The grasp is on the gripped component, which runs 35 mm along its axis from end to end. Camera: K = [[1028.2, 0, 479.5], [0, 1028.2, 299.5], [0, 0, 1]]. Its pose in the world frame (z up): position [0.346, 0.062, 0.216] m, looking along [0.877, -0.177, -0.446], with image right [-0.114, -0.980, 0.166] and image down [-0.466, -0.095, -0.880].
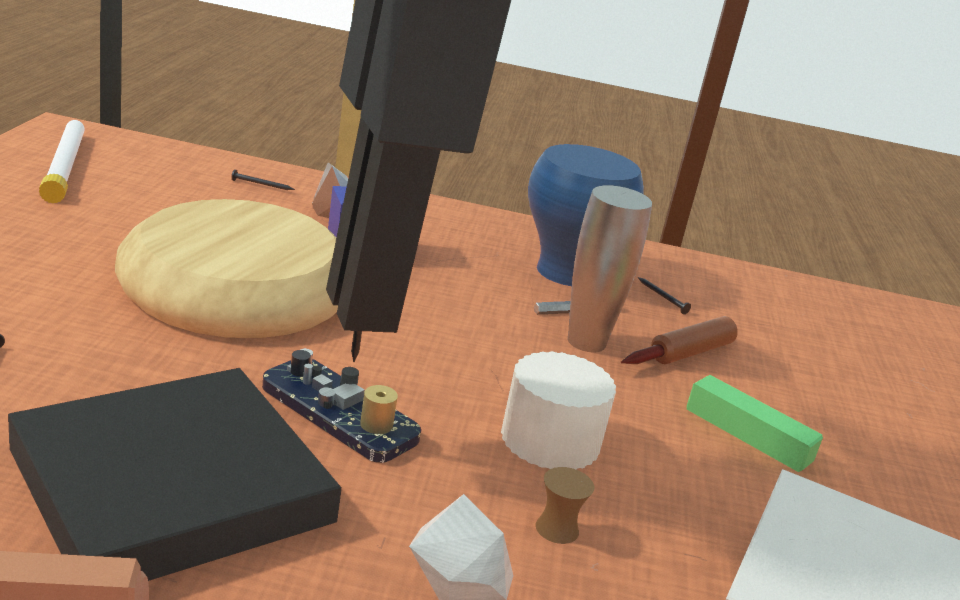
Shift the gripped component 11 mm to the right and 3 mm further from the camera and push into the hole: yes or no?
Yes. It's already straight, so go ahead.
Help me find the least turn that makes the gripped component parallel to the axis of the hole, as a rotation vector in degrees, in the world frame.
[0, 0, 0]
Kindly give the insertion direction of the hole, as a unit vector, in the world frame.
[0.00, 0.00, -1.00]
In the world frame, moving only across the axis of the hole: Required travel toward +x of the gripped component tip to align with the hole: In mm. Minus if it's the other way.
2
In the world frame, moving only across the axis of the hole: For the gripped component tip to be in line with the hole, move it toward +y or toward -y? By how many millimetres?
-y, 11 mm
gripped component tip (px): (353, 362)
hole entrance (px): (381, 394)
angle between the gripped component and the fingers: 4.6°
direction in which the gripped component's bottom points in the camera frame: [-0.17, 0.88, 0.45]
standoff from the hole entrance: 13 mm
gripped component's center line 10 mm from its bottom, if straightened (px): (357, 337)
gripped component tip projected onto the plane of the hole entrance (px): (349, 394)
